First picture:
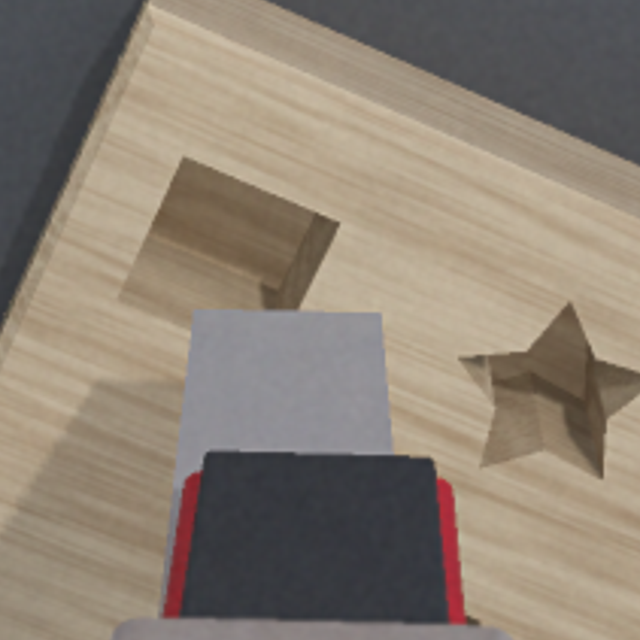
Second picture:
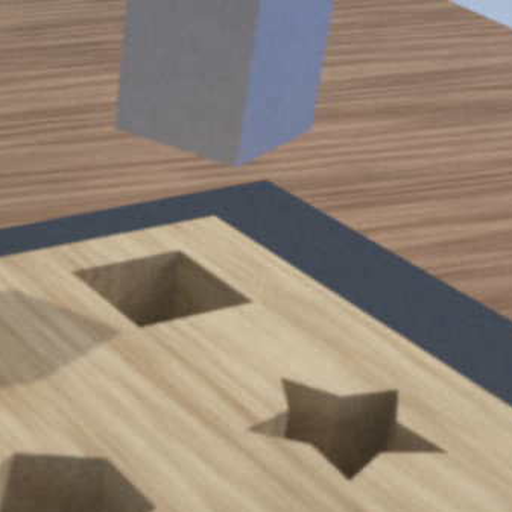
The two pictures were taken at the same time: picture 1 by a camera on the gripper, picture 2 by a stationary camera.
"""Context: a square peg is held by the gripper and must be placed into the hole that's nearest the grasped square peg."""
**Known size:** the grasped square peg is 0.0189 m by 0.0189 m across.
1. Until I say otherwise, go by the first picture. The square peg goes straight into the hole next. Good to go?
No. Turn the square peg 23 deg clockwise, as seen from its back end. Shift the square peg 7.7 mm left and 2.2 mm to the near side. Then slide it straight in.

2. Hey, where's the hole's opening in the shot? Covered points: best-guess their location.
[228, 261]

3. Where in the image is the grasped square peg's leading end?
[285, 394]

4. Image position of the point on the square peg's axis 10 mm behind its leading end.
[284, 442]

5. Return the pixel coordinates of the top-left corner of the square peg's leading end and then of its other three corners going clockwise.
[193, 309], [381, 312], [374, 477], [192, 474]

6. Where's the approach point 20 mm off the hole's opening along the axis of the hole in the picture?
[217, 336]

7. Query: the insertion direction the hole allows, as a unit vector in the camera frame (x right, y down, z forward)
[-0.02, -0.34, 0.94]

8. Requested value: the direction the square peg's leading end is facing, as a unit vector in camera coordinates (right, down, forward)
[-0.04, -0.34, 0.94]

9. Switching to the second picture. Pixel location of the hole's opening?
[160, 286]

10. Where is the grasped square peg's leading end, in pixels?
[213, 128]

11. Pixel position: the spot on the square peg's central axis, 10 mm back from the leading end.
[222, 56]

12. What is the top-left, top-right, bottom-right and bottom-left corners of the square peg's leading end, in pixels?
[114, 128], [193, 94], [311, 129], [236, 168]

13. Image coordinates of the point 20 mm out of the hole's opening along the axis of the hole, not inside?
[173, 160]

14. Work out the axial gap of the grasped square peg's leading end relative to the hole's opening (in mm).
27.4

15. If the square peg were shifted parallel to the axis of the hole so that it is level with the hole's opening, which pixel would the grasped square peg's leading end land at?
[192, 309]

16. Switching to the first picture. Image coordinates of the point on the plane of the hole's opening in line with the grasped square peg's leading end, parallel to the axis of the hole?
[293, 286]
